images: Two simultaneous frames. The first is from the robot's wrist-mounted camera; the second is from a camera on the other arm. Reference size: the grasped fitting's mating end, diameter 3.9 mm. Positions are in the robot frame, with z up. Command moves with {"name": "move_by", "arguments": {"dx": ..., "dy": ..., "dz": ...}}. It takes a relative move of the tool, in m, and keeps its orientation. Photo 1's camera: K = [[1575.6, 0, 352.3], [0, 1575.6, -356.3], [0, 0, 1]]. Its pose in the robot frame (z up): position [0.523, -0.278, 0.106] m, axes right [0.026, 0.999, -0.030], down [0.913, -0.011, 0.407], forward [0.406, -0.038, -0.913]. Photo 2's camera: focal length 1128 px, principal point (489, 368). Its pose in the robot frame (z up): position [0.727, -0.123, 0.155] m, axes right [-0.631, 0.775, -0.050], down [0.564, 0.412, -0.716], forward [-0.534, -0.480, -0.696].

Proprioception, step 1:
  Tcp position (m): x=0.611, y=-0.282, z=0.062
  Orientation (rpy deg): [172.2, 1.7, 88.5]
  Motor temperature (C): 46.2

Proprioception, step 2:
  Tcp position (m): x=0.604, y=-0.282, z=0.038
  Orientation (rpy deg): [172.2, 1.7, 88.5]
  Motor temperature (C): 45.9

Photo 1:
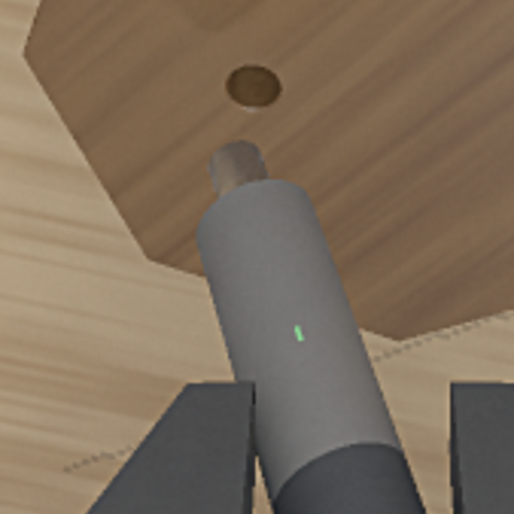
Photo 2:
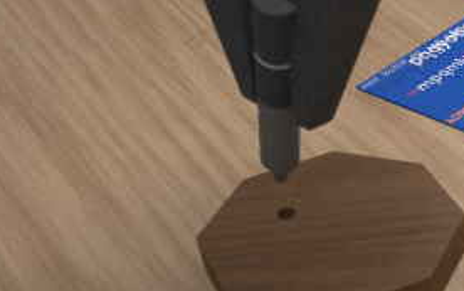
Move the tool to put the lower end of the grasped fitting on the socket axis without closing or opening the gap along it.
{"name": "move_by", "arguments": {"dx": 0.001, "dy": 0.001, "dz": 0.000}}
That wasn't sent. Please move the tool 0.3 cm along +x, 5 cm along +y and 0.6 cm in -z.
{"name": "move_by", "arguments": {"dx": 0.003, "dy": 0.050, "dz": -0.006}}
